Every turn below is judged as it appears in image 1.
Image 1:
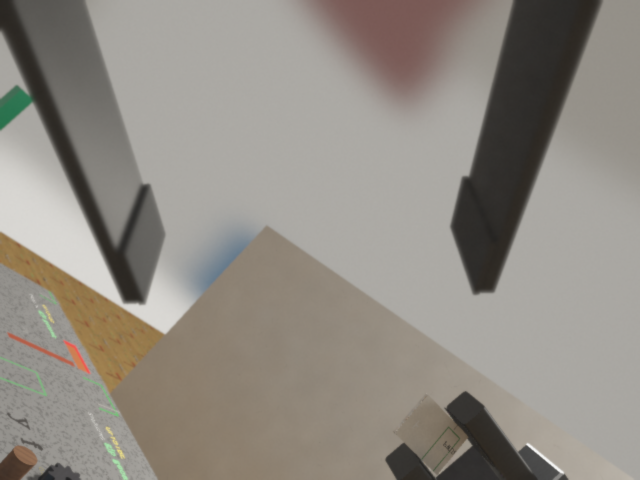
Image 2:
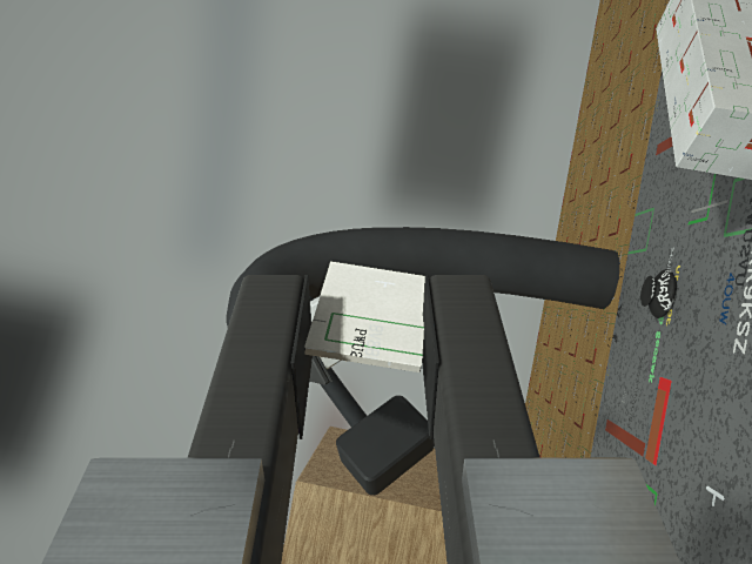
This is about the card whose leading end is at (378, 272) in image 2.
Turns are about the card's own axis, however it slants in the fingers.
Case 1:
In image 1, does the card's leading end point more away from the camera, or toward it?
toward
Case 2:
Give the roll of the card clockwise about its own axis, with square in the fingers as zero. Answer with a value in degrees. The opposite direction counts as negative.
-6
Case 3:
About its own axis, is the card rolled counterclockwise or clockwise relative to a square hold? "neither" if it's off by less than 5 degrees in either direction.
counterclockwise
